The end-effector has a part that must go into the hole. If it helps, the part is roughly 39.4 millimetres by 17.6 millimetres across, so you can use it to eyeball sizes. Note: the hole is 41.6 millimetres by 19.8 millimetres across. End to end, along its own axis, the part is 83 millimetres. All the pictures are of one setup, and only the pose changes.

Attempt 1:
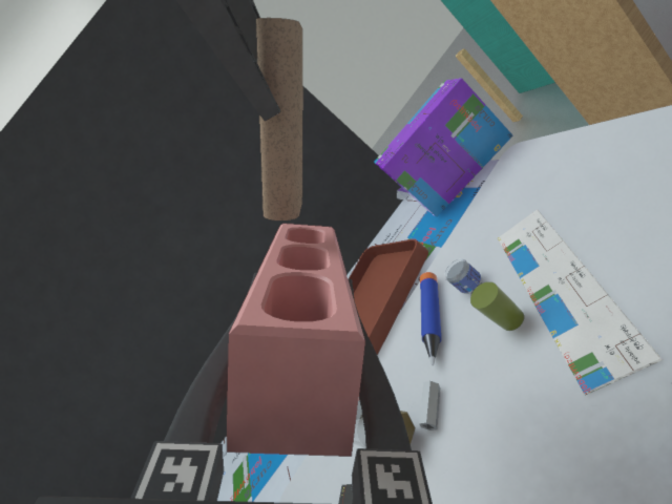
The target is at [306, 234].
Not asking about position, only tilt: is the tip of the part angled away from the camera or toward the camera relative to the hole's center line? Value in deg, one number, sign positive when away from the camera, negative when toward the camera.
9.7
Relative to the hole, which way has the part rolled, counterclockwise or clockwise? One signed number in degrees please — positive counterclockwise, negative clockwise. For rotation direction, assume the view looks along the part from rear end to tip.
-1.9
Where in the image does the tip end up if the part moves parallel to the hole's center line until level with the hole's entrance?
[282, 235]
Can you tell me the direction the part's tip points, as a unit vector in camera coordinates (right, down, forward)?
[-0.04, 0.92, 0.40]

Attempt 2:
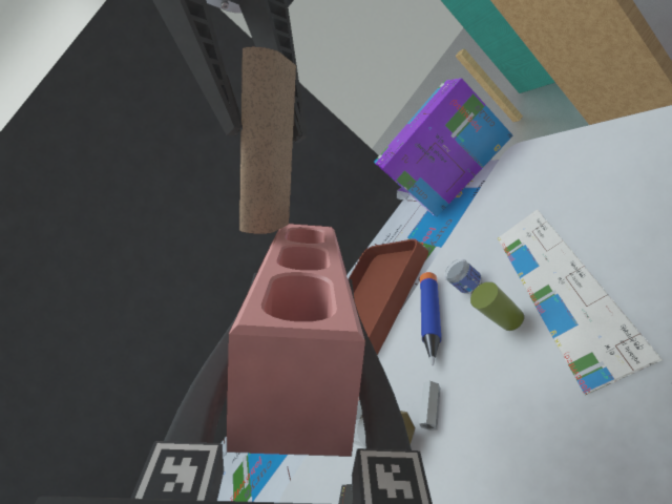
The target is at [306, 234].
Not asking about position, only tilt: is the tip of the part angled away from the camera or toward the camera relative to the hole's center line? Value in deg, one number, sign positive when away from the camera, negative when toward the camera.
0.1
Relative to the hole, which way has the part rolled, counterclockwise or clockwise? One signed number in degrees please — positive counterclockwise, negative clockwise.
-15.3
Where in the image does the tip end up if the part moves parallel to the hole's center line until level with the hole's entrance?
[265, 232]
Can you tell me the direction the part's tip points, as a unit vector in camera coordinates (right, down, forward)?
[-0.07, 0.97, 0.24]

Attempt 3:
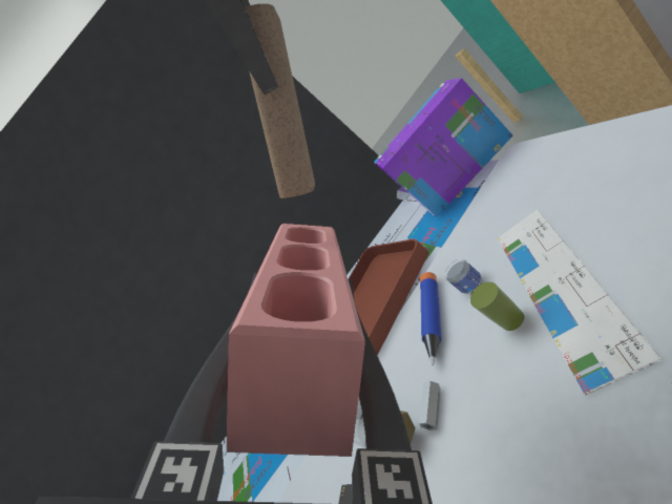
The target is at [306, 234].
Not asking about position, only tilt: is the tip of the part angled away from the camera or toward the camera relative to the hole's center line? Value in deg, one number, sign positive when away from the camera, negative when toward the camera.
3.0
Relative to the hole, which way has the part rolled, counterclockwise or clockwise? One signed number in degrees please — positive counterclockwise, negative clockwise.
-3.0
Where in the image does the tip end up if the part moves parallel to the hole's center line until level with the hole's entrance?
[295, 233]
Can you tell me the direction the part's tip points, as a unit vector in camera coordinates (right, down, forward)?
[0.20, 0.93, 0.30]

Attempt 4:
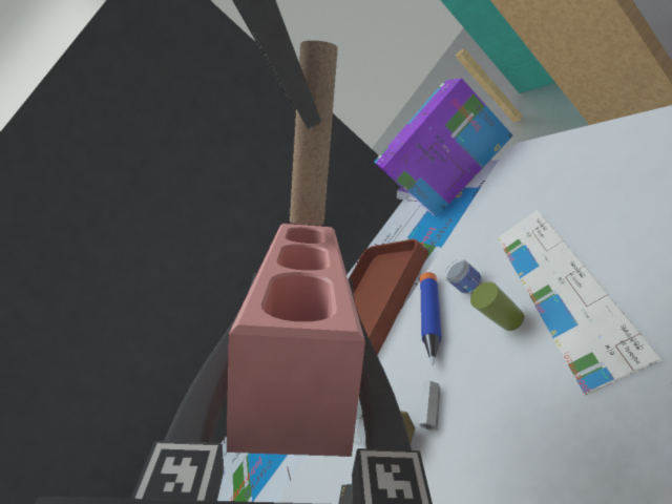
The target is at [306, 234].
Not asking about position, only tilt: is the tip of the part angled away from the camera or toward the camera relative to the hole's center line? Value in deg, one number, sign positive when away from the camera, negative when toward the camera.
0.0
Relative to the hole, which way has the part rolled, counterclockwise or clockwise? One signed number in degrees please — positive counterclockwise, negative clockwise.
0.0
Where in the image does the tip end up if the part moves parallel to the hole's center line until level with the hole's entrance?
[306, 234]
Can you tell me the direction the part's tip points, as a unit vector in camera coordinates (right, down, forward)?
[-0.08, 0.97, 0.23]

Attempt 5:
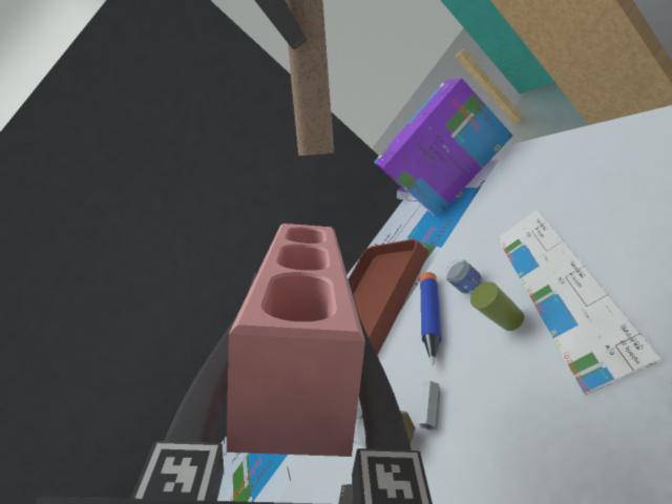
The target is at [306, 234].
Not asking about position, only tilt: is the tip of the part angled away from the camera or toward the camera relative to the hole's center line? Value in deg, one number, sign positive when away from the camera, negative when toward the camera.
2.3
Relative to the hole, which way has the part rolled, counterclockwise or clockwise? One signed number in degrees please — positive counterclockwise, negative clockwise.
-1.1
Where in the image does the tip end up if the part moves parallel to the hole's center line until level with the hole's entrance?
[310, 234]
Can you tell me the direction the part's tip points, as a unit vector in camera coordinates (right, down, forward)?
[0.08, 0.96, 0.28]
